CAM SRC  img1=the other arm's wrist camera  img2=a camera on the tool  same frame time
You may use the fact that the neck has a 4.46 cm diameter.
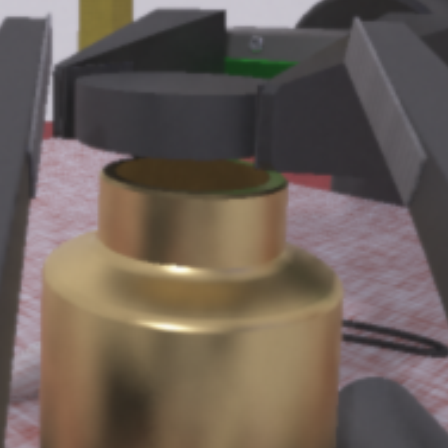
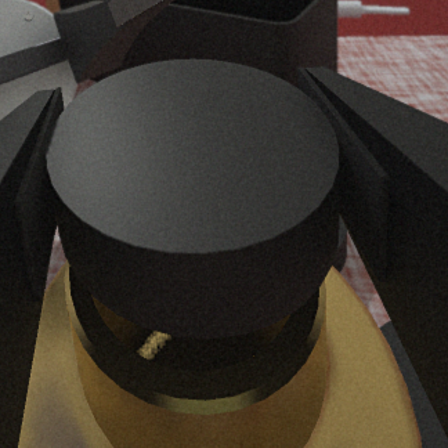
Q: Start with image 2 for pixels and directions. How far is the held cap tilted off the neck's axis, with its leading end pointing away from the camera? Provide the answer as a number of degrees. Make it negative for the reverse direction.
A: 0.0
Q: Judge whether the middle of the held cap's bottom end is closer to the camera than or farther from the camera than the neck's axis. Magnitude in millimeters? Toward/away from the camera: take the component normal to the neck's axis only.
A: farther, 4.2 mm
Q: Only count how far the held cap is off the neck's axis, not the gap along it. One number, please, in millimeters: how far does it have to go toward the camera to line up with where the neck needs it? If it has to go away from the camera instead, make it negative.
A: +4.2 mm
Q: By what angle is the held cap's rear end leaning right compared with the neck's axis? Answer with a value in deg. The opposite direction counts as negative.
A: 0.0
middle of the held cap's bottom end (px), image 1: (178, 139)
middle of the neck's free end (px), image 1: (192, 172)
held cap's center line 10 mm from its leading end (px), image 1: (180, 97)
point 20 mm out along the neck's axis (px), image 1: (194, 89)
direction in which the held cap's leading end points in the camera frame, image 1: [-0.02, 0.99, 0.10]
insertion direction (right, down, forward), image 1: [-0.02, 0.99, 0.10]
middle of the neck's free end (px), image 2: (188, 247)
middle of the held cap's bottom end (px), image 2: (190, 189)
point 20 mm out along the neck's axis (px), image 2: (178, 150)
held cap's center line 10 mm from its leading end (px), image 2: (186, 142)
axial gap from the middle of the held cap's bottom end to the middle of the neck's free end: 8.3 mm
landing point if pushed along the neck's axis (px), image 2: (194, 227)
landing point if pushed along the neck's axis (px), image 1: (177, 174)
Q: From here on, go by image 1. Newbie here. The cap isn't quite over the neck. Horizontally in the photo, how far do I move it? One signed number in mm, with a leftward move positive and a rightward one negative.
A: -3.4 mm
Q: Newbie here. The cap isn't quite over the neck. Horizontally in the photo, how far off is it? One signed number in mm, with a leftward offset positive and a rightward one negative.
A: +3.4 mm
